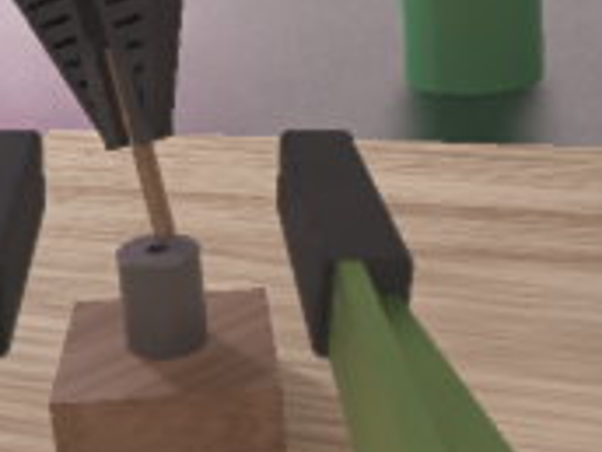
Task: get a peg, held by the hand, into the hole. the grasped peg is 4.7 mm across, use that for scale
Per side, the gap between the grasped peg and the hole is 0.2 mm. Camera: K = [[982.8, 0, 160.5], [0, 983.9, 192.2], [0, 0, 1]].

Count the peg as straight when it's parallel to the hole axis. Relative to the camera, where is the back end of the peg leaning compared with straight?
Away from the camera

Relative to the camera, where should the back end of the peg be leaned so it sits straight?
Toward the camera

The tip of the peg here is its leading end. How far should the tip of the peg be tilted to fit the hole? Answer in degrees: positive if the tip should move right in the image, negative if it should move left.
-9°

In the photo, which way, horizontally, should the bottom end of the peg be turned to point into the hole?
Left

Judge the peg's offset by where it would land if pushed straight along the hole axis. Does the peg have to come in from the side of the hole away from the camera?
Yes

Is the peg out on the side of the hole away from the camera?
Yes

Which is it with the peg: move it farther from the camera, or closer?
Move it closer to the camera, 5 mm.

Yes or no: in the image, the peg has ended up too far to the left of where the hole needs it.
No

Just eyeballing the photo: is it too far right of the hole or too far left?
It's too far right.
